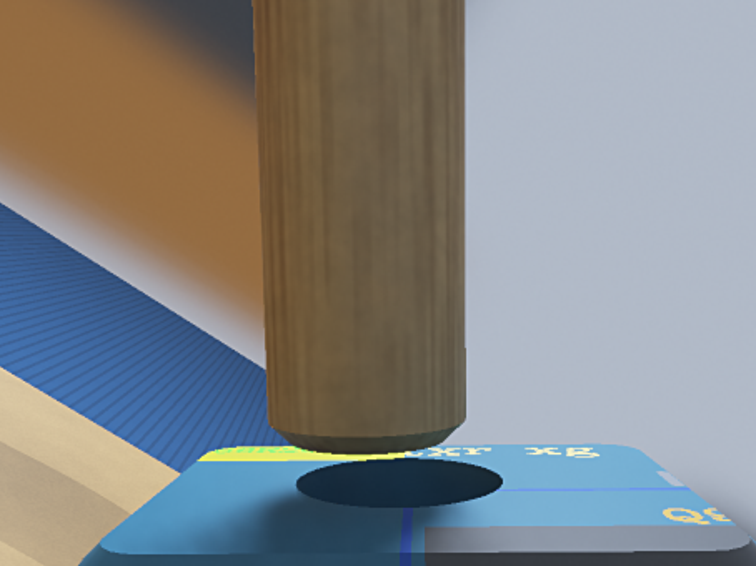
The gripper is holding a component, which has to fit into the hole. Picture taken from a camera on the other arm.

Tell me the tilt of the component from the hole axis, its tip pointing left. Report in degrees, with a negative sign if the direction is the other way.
0

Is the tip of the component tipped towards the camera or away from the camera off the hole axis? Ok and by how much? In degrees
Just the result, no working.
0 degrees

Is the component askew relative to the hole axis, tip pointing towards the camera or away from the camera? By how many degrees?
0 degrees

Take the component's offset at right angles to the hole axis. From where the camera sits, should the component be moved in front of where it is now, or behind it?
behind
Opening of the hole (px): (399, 479)
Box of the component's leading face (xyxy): [289, 425, 444, 455]
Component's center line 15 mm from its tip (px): (363, 209)
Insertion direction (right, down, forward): [0.01, 0.99, 0.14]

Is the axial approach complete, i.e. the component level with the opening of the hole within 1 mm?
No
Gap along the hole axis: 3.6 mm
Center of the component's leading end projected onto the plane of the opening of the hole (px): (368, 490)
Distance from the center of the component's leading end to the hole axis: 3.6 mm
